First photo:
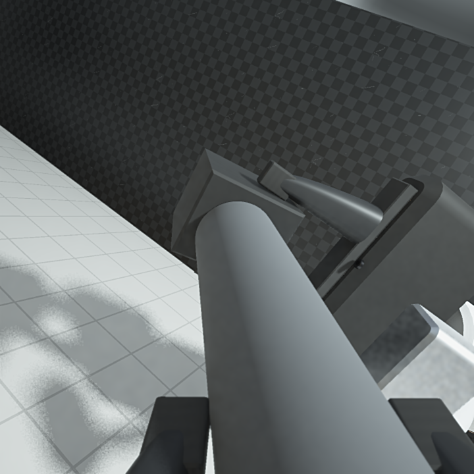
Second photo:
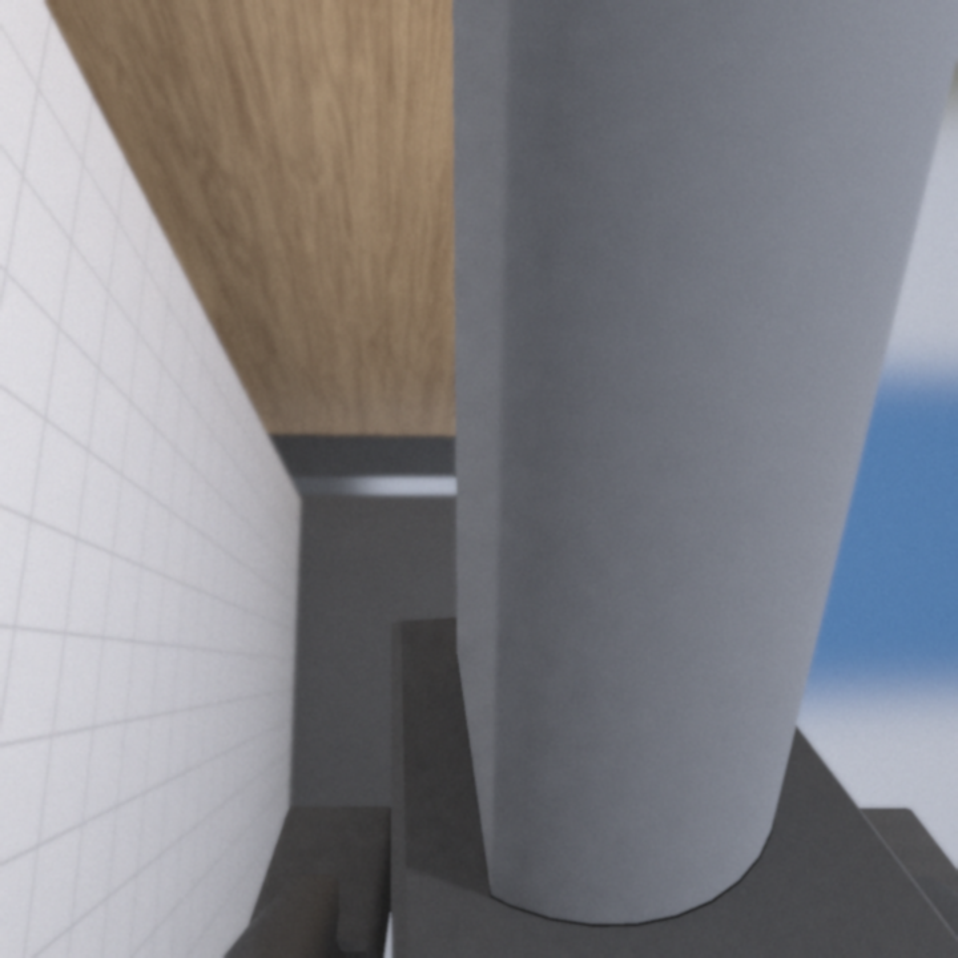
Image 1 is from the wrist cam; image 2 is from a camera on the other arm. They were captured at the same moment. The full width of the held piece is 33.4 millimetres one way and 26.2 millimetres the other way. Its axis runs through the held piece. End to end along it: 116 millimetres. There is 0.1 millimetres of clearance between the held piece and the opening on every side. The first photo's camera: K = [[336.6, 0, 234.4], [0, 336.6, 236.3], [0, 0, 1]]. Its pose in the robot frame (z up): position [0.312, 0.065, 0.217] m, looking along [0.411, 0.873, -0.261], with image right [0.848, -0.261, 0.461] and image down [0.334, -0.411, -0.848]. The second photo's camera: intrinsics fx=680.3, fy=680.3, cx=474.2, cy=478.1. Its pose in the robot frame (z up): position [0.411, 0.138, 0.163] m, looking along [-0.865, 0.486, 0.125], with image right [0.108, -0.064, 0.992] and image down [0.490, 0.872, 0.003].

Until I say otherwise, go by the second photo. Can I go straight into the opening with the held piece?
Yes. It's lined up and straight, so slide it straight in.

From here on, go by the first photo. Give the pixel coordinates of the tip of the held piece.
[235, 239]

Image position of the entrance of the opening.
[235, 239]

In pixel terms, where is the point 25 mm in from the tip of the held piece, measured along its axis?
[245, 268]

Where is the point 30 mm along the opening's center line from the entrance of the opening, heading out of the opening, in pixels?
[247, 275]

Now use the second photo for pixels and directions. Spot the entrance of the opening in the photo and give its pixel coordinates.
[575, 742]

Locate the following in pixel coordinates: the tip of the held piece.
[575, 740]

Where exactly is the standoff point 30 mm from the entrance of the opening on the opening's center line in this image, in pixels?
[600, 425]

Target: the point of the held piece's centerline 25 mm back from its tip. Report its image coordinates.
[596, 486]

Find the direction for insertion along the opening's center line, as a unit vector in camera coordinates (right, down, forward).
[0.00, 0.92, 0.39]

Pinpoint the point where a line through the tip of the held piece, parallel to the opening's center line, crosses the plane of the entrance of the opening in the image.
[575, 741]

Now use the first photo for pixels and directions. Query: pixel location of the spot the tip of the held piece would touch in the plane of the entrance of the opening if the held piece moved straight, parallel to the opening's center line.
[235, 239]

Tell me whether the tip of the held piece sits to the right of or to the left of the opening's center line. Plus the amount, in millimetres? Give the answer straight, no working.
0 mm

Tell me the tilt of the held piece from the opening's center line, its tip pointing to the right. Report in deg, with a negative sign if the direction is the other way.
0
